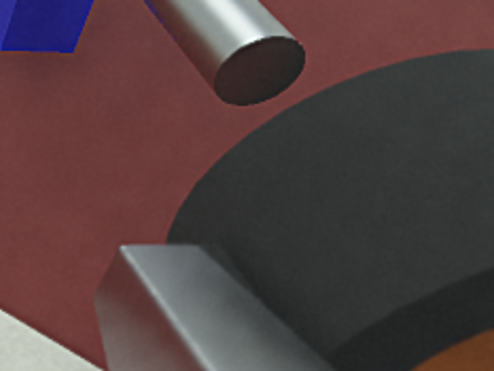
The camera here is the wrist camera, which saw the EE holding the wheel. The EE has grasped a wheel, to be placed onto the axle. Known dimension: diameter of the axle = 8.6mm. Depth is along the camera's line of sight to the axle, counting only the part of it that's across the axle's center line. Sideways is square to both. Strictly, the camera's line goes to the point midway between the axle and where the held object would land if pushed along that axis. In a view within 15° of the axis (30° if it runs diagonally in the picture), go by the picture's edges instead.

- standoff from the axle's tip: 22.9 mm
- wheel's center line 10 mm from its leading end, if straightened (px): (437, 293)
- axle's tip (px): (259, 72)
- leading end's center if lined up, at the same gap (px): (380, 210)
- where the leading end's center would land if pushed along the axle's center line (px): (247, 72)
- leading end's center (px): (366, 210)
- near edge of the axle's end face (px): (238, 48)
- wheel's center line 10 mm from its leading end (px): (439, 292)
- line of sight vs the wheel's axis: 52 degrees

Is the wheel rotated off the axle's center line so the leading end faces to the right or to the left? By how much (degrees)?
1 degree left
